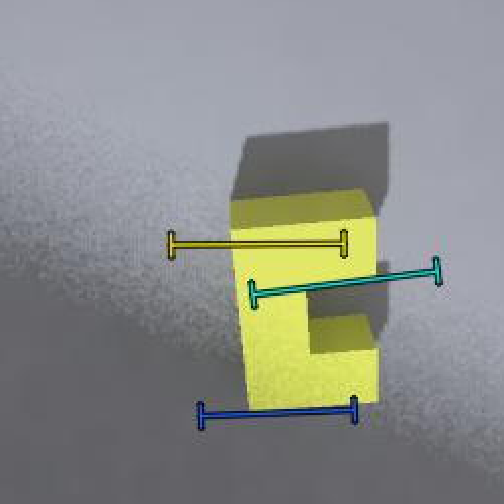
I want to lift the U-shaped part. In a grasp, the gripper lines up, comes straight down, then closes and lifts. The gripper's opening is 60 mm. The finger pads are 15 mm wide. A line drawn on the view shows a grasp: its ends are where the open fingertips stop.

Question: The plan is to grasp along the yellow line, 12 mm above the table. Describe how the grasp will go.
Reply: A finger hits the U-shaped part on the way in.
